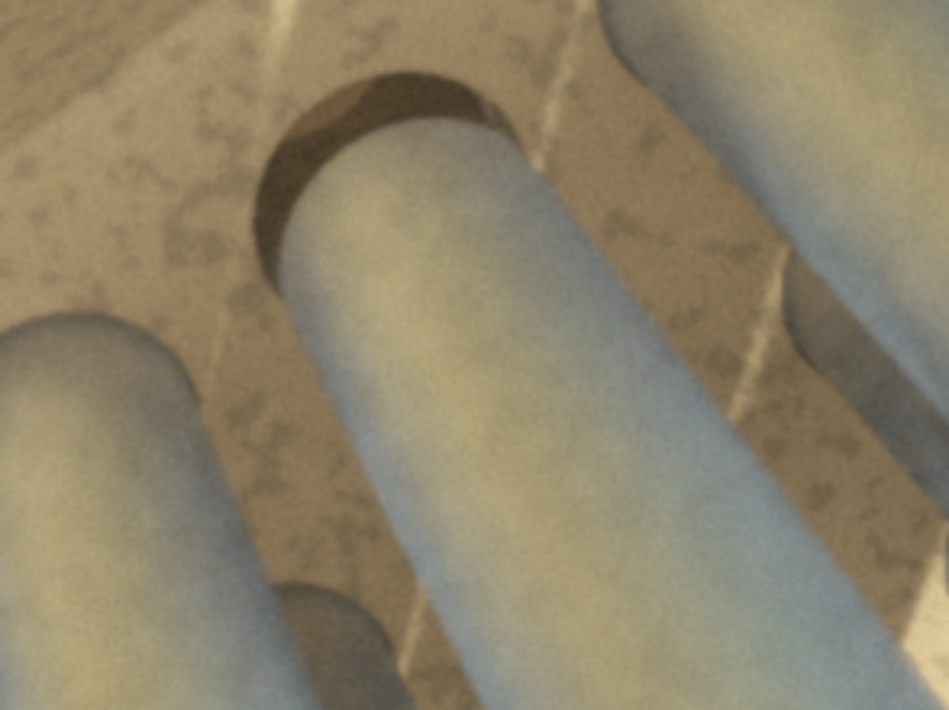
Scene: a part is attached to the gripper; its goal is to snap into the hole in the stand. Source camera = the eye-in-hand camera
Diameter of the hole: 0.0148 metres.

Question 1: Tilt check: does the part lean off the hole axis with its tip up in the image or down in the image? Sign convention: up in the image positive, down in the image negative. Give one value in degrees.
0.2
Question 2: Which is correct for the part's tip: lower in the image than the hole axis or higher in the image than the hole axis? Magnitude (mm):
0.0 mm
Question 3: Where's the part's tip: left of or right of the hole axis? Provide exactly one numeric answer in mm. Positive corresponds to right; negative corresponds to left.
-0.1
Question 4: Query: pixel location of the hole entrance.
(391,209)
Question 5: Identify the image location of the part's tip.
(418,255)
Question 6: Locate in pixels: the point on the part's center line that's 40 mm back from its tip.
(656,638)
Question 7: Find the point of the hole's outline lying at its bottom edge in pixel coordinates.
(378,340)
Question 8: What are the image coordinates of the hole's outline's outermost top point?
(404,71)
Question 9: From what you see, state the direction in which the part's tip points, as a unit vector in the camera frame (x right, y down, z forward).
[-0.09, -0.55, 0.83]
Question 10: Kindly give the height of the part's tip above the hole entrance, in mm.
6.4 mm
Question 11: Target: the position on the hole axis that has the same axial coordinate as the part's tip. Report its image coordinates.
(419,254)
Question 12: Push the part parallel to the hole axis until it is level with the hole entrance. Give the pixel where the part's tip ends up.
(390,210)
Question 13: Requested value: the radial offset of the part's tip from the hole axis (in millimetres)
0.1 mm
